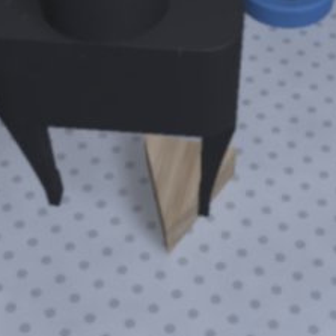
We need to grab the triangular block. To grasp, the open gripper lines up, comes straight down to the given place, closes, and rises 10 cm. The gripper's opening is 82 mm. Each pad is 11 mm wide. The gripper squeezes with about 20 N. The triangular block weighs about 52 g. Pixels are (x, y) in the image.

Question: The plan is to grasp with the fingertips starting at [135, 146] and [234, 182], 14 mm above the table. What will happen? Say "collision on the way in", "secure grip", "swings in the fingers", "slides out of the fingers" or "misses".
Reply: secure grip
